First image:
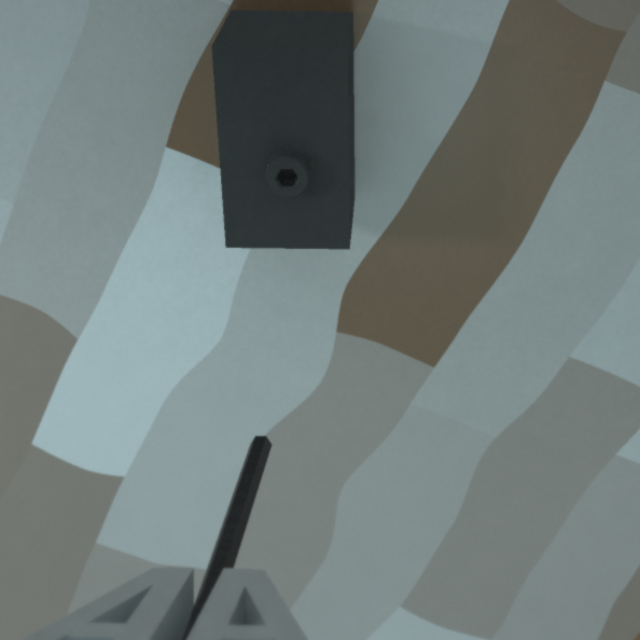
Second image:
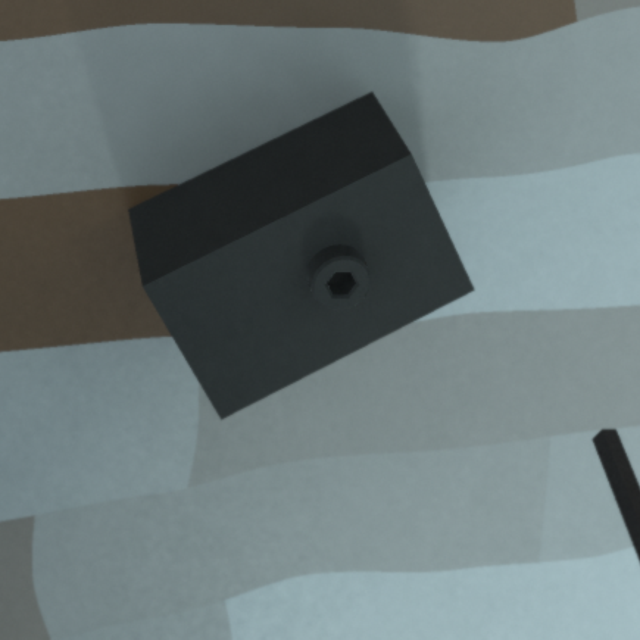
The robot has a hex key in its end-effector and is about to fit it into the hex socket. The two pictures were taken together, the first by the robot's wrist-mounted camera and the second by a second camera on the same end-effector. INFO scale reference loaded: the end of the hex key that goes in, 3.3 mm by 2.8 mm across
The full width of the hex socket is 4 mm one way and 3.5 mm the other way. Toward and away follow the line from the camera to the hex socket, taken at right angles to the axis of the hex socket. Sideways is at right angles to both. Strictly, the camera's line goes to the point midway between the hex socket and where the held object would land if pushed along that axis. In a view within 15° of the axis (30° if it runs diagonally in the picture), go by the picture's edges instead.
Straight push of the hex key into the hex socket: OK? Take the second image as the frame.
Not yet. Tilt the hex key's tail end 7° right and 2° to the near side, pivoting on its tip. Shift the hex key 19.1 mm left. Then push it straight in.
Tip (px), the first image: (261,443)
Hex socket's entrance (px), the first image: (287,178)
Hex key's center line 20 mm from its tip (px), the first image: (237,516)
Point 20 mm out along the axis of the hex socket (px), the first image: (276,223)
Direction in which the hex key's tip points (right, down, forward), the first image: [0.04, -0.37, 0.93]
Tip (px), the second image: (605,438)
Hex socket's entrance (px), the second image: (342,284)
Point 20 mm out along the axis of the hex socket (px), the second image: (373,355)
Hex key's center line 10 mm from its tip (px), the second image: (630,499)
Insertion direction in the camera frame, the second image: [-0.33, -0.35, 0.88]
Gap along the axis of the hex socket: 57.3 mm
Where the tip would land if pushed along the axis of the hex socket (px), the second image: (464,218)
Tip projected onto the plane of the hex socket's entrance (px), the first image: (294,269)
